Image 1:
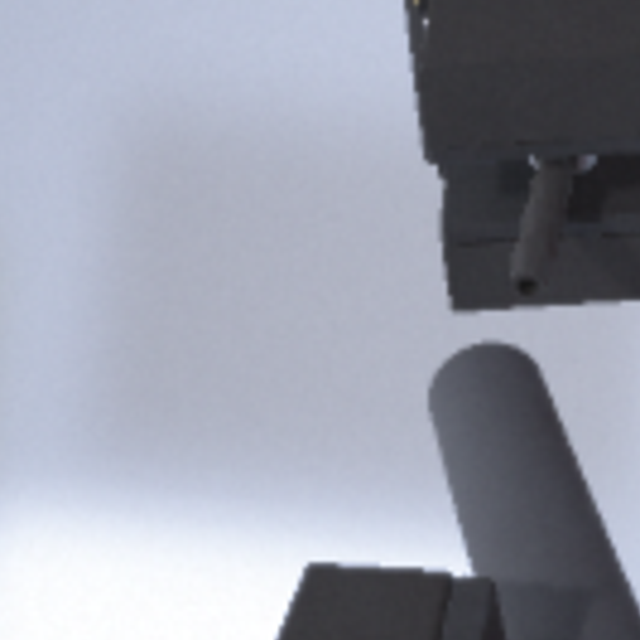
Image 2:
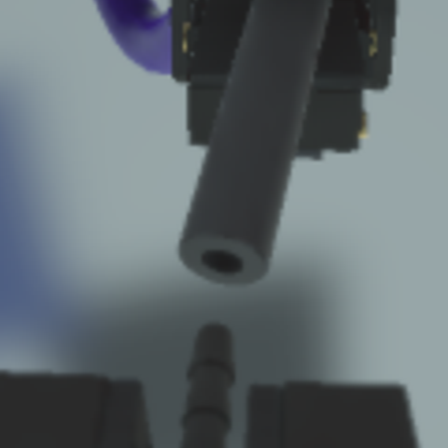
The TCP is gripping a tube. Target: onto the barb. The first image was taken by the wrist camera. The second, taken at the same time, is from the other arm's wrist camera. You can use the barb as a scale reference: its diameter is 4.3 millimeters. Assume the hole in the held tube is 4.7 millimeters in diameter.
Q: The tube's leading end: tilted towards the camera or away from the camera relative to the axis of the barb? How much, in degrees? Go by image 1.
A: 15 degrees away
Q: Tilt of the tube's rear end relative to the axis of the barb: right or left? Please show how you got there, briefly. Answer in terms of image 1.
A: Leading end at (485, 392)
20 mm back along its center line: (537, 544)
If it were straight, that would be at (442, 585)
The difference has a component of 83.3 px right
At about 13.89 px/mm, that's 83.3 / 13.89 = 6.0 mm
Its rear end leans asin(6.0 / 20) = 17° that way, so its leading end points left
Answer: Right
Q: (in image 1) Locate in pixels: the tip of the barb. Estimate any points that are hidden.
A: (527, 287)
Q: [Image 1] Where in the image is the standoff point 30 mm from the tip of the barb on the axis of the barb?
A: (470, 544)
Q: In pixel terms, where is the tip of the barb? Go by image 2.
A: (215, 336)
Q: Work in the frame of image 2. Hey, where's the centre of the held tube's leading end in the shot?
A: (222, 261)
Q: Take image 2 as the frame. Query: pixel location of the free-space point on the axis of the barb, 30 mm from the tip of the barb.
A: (233, 170)
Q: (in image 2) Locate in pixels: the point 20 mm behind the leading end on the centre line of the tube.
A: (259, 121)
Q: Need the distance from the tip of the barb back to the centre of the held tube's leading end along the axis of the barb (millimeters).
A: 13.7
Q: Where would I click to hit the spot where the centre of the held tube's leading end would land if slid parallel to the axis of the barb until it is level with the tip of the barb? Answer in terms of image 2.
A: (212, 348)
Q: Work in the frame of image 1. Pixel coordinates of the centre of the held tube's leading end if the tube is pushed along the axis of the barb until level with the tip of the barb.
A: (511, 288)
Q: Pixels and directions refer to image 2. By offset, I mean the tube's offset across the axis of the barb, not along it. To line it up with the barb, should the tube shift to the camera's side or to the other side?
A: the camera's side
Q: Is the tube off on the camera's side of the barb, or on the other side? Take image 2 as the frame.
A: the other side
